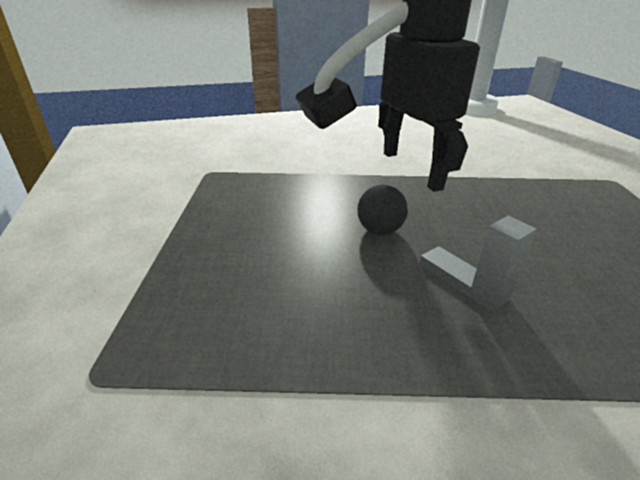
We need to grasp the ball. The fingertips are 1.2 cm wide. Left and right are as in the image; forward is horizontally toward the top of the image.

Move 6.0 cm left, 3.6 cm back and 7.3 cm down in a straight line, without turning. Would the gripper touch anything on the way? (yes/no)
yes
